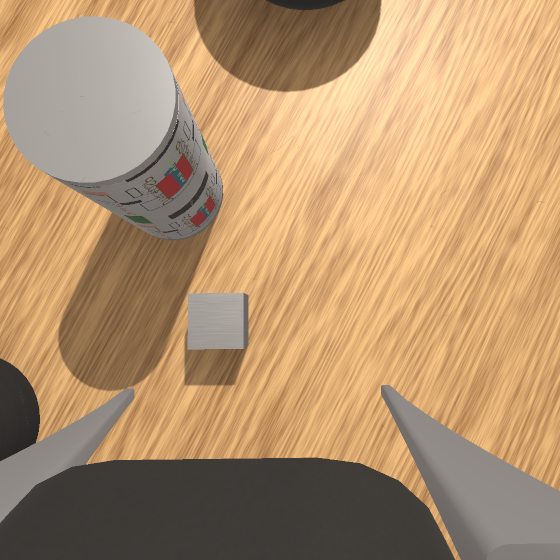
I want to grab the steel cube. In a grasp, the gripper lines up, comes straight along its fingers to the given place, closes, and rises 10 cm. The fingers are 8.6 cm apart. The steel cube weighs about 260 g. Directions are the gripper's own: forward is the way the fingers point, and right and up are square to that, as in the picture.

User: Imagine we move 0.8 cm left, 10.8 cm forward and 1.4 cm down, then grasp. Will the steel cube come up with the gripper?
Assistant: No

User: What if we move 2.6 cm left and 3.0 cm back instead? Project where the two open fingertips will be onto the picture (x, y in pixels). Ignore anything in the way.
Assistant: (3, 443) and (312, 439)

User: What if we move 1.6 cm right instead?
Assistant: (180, 392) and (427, 389)

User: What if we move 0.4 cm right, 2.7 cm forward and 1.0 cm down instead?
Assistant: (167, 386) and (374, 384)

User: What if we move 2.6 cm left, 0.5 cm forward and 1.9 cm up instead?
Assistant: (61, 338) and (304, 334)
